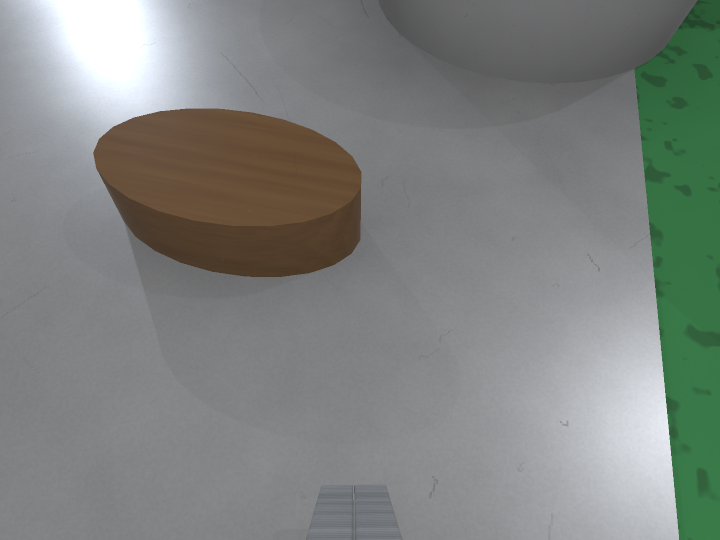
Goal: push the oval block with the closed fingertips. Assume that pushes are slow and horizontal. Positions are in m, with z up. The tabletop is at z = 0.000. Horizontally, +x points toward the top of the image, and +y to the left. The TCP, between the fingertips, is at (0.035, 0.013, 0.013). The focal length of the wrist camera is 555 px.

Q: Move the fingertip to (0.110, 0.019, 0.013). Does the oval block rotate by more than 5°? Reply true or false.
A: true
